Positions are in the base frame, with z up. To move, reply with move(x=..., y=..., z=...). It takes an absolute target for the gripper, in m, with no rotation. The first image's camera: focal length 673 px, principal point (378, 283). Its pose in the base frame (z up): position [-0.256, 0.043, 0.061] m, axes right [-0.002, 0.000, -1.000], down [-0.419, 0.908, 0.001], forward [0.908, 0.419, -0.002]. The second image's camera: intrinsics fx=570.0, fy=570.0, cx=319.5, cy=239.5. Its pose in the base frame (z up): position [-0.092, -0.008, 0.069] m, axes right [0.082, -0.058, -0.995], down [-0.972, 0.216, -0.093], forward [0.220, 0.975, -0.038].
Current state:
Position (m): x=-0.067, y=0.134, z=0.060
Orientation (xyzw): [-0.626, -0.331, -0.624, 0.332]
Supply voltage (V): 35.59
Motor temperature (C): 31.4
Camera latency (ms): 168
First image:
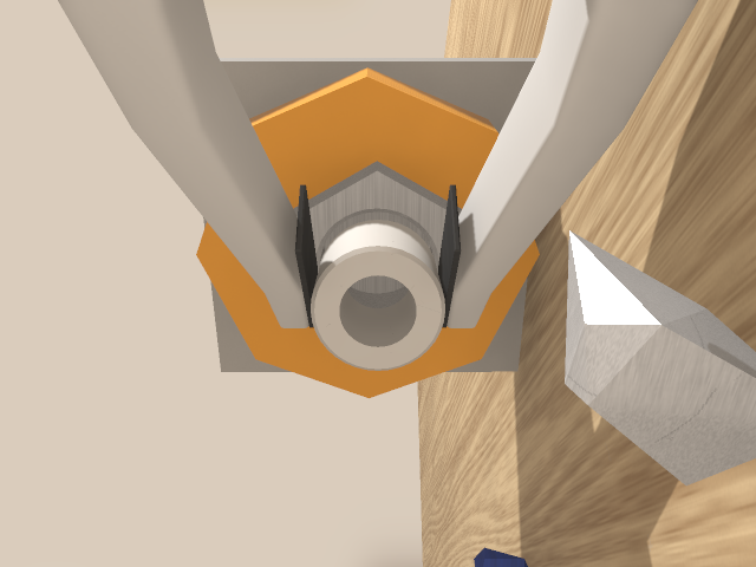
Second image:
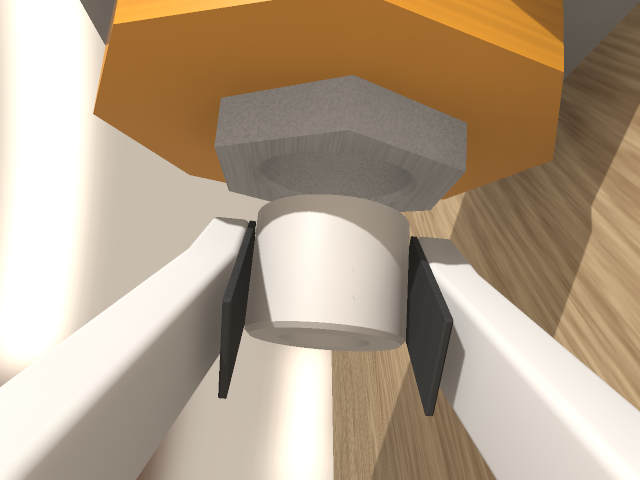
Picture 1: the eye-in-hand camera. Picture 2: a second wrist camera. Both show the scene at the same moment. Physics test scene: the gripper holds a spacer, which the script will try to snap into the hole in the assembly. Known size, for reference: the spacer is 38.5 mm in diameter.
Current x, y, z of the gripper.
x=-0.067, y=0.134, z=0.060
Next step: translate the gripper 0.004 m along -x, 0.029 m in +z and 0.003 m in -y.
move(x=-0.071, y=0.131, z=0.089)
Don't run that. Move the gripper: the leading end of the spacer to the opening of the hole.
move(x=-0.055, y=0.136, z=0.060)
